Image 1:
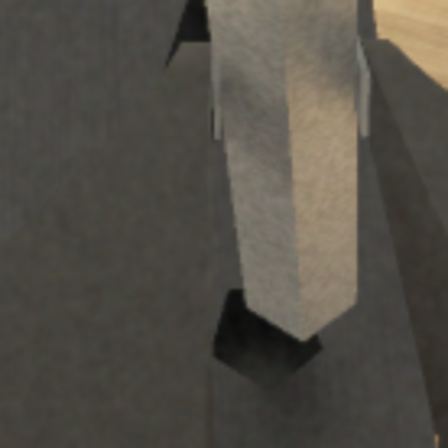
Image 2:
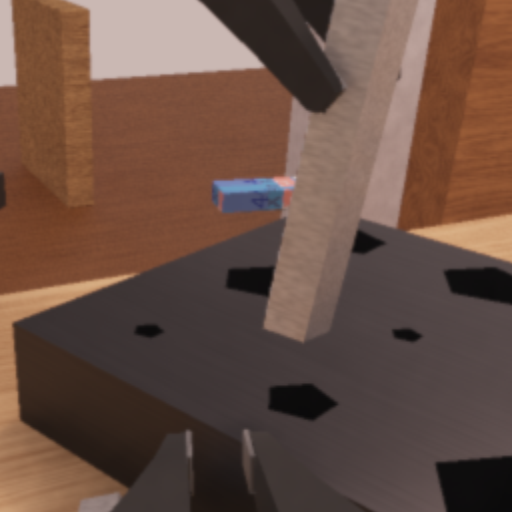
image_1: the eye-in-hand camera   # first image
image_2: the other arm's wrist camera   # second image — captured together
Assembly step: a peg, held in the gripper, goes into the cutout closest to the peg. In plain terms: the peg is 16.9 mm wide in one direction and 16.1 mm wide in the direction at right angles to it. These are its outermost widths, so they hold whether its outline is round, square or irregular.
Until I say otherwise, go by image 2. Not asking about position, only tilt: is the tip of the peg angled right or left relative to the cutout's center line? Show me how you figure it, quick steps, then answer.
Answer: Tip at (293, 324)
50 mm back along its center line: (343, 119)
If it were straight, that would be at (317, 116)
The difference has a component of 26.3 px right
At about 4.7 px/mm, that's 26.3 / 4.7 = 5.6 mm
Its top leans asin(5.6 / 50) = 6° that way, so its tip points left
So: left
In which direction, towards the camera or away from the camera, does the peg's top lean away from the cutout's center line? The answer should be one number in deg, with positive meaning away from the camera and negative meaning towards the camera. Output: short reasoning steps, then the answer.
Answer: If it were straight, the peg would be seen about 64° from end-on
It's seen about 64° from end-on
Its top leans 64 - 64 = 0°
So: 0
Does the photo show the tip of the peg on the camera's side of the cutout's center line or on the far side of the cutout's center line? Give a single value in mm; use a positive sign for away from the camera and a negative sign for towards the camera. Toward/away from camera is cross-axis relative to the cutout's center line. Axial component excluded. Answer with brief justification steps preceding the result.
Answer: Image 2: tip at (293, 324), cutout at (300, 400)
Image 1: tip at (300, 288), cutout at (265, 333)
Let g be the gap along the axis, d the offset away from image 2's camera, and s the offset to the right in image 2
s ≈ -3.9 mm
In image 2 it looks 18.5 mm out along the axis: 0.86 g + 0.51 d + 0.01 s = 18.5
In image 1 it looks 7.2 mm out along the axis: 0.34 g - 0.6 d + 0.72 s = 7.2
Solving: g = 23.5 mm, d = -3.3 mm
So: -3.3
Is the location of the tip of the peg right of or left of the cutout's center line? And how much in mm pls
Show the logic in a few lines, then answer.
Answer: Tip at (293, 324), cutout at (300, 400)
Gap along the axis ≈ 23.6 mm
Pushed straight in, it lands at (284, 405)
Its miss has a component of 15.1 px left
Scale that way ≈ 3.85 px/mm
Offset = 15.1 / 3.85 = 3.9 mm
So: 3.9 mm left
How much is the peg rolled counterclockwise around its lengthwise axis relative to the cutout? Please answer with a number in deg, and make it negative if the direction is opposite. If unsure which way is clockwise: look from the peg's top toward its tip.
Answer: -2
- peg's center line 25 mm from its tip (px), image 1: (295, 206)
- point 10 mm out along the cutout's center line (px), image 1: (266, 312)
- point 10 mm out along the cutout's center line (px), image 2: (304, 367)
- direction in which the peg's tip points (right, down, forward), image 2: [-0.12, 0.83, 0.54]
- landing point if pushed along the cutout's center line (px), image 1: (295, 340)
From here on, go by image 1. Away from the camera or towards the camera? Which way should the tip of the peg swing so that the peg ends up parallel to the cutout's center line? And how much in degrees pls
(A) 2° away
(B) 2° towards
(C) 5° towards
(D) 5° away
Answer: D
